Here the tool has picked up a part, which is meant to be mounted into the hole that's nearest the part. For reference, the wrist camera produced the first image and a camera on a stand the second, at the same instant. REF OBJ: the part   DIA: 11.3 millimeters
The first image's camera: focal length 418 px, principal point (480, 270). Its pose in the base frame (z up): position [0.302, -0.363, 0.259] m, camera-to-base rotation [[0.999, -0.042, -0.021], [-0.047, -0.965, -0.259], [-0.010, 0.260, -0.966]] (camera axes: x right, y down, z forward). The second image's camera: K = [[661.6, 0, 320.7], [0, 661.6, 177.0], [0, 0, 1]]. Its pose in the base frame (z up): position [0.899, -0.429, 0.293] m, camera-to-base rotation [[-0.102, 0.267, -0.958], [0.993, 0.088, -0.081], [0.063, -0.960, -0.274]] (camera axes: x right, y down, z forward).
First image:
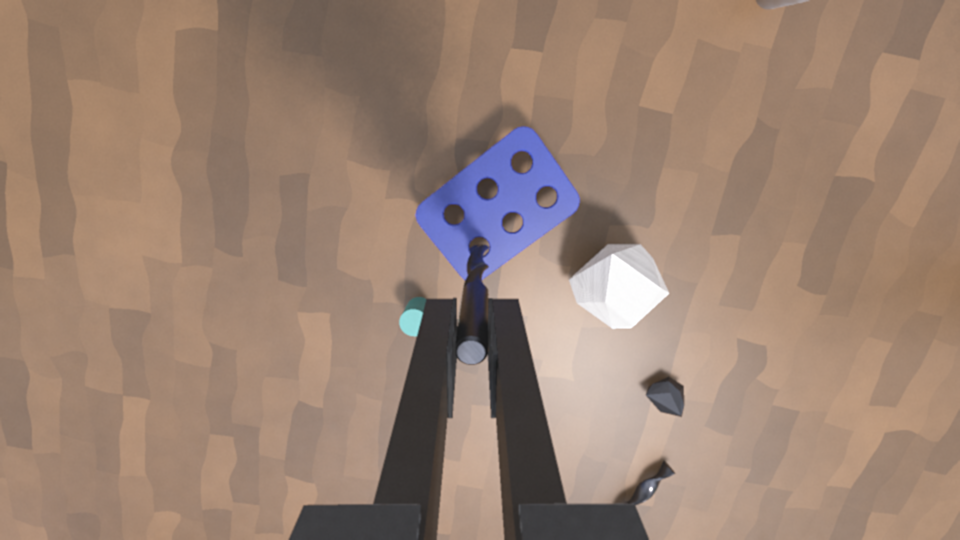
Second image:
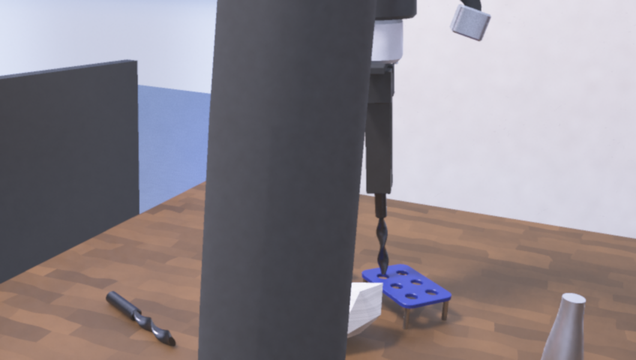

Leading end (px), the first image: (479, 248)
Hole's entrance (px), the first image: (479, 247)
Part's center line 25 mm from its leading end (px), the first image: (477, 265)
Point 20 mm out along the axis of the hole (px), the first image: (478, 255)
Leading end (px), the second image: (383, 272)
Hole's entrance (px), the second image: (383, 276)
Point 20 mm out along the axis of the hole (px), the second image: (384, 257)
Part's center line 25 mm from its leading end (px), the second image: (382, 248)
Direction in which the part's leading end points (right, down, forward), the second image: [0.06, 0.97, 0.24]
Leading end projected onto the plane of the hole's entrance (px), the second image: (383, 276)
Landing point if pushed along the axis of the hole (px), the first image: (479, 247)

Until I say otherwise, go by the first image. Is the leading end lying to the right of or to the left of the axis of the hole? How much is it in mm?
Left, 0.1 mm

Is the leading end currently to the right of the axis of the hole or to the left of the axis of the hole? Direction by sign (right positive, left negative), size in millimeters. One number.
-0.1

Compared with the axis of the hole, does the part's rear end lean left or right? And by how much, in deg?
Left, 1 degree

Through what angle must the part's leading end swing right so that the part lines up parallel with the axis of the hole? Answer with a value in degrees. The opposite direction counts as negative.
-1

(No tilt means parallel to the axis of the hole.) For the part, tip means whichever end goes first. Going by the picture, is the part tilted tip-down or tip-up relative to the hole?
tip-up

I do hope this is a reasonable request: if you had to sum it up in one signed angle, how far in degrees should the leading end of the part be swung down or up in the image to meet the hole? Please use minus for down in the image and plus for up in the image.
-7°
